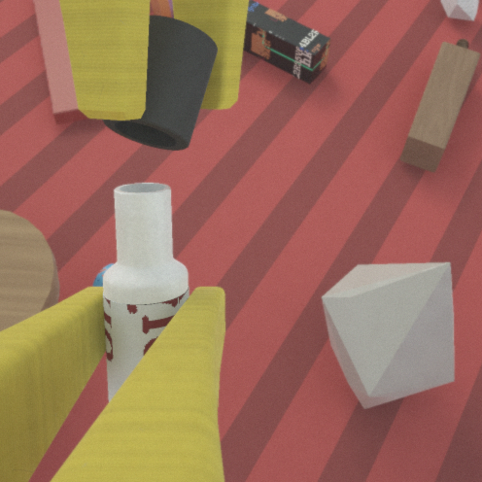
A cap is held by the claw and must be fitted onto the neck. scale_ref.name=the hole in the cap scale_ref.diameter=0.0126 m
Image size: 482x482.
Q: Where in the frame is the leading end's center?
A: (145, 134)

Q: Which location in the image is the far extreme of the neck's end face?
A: (142, 182)

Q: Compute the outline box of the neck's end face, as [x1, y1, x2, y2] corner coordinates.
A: [114, 182, 170, 193]

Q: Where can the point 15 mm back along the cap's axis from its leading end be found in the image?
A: (167, 67)

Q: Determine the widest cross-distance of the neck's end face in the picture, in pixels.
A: 57

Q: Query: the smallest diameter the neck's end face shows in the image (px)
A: 11

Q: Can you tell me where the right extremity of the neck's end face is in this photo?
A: (170, 186)

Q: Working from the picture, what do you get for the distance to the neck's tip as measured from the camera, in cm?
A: 13.0 cm

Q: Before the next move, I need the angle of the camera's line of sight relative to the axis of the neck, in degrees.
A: 78.5

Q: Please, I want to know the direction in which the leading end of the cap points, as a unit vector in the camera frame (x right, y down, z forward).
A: [-0.23, 0.94, -0.26]

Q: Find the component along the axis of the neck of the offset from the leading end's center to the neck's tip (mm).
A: 11

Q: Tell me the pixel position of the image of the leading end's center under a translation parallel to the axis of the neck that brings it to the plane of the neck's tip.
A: (147, 186)

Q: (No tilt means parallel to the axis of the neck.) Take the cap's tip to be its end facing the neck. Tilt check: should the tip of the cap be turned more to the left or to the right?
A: right

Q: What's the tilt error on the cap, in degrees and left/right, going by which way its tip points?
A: 18.8° left

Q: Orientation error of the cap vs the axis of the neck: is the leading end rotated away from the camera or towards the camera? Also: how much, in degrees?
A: 22.6° towards

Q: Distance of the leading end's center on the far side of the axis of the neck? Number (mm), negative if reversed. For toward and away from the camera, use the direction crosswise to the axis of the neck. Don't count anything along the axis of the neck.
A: +1

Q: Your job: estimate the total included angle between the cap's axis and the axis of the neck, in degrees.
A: 29.1
